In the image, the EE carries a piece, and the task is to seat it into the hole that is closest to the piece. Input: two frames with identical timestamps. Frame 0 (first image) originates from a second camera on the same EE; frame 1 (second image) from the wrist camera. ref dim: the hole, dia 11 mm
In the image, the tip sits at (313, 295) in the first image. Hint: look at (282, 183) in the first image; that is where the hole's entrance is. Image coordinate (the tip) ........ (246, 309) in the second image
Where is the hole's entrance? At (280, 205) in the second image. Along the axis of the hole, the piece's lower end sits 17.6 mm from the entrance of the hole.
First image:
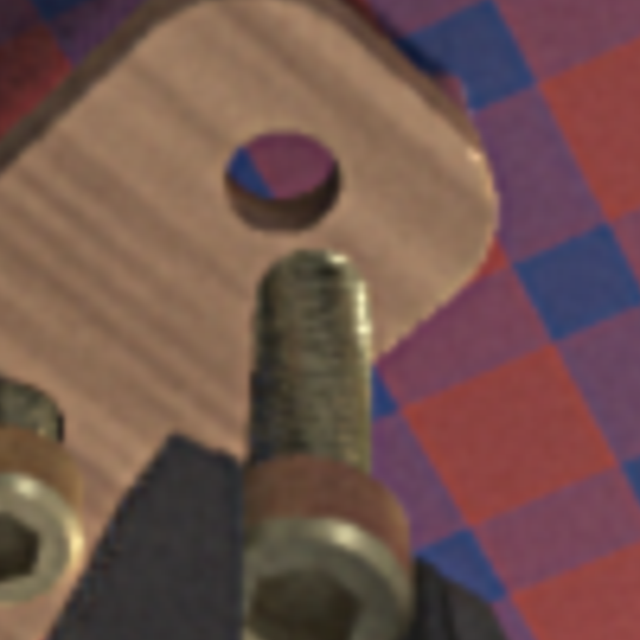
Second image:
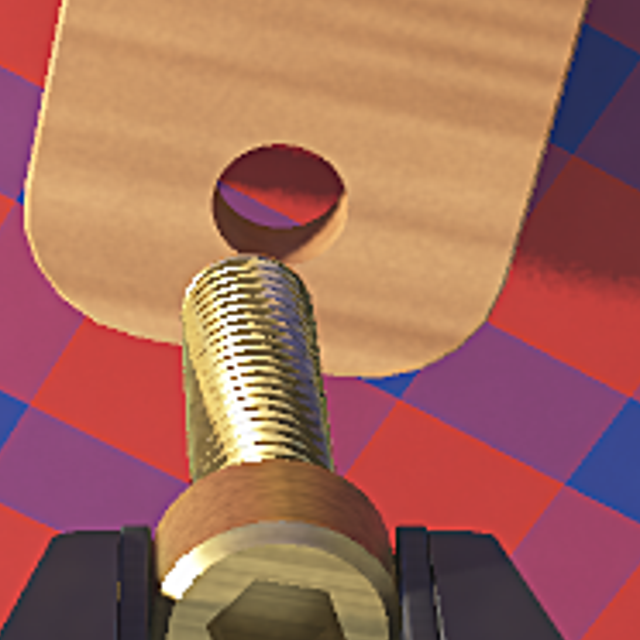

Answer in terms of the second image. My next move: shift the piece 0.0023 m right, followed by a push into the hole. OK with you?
Not yet. Swing the piece's tail end 3.7° left, pivoting on its tip. Then make that move, and push it straight in.
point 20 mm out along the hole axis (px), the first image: (291, 298)
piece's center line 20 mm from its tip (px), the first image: (309, 425)
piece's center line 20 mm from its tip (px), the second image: (259, 441)
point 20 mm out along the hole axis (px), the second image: (277, 324)
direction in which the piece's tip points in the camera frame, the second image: [-0.02, -0.45, 0.89]
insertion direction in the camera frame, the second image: [0.04, -0.47, 0.88]
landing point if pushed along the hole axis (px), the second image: (251, 205)
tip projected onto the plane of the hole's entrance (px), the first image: (303, 195)

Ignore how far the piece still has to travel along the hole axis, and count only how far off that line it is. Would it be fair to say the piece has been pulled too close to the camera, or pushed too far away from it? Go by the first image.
pushed

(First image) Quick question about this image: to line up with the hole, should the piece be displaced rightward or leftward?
It should be displaced leftward.

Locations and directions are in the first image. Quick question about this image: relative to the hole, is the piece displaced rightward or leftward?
It's displaced rightward.
